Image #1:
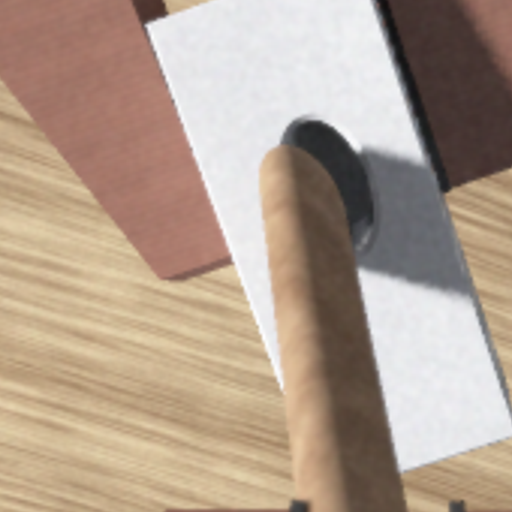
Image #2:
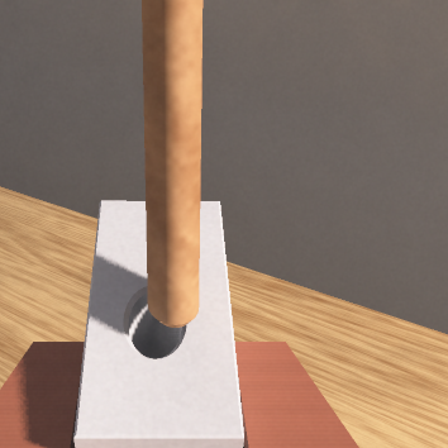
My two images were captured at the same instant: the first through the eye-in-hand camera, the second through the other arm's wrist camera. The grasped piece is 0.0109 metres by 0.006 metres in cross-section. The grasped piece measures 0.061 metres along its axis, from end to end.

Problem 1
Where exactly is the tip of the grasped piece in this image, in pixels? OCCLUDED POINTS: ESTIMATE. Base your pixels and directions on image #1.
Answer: (302, 200)
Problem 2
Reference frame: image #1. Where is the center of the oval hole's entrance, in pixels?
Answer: (329, 189)
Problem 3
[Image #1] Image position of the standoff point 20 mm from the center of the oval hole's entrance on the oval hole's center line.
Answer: (318, 232)
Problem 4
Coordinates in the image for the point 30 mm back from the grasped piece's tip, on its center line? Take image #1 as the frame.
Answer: (338, 415)
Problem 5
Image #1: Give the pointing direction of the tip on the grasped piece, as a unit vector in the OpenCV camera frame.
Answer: [-0.11, -0.56, 0.82]
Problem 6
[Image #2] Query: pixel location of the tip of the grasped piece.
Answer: (173, 310)
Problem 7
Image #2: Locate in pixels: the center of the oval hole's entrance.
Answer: (155, 320)
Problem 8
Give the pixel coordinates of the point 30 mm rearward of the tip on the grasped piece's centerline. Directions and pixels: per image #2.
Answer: (172, 37)
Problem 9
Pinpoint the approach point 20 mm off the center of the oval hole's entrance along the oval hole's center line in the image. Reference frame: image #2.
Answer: (154, 178)
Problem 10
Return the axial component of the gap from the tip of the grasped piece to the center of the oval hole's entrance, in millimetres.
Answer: 1.8 mm
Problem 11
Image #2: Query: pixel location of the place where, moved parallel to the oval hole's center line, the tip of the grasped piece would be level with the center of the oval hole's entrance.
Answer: (173, 320)
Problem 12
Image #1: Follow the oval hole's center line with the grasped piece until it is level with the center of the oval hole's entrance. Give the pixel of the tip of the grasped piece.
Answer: (303, 196)
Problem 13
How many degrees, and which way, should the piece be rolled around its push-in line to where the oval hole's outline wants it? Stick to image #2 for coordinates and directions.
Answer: 4° clockwise.
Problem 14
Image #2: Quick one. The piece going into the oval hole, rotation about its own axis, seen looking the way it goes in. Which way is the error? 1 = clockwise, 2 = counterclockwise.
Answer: 2
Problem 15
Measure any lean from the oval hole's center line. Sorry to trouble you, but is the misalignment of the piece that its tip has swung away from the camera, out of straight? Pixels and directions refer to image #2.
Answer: No
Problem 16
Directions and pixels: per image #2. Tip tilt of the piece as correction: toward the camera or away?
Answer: As correction, the tip should be tilted 20° away from the camera.
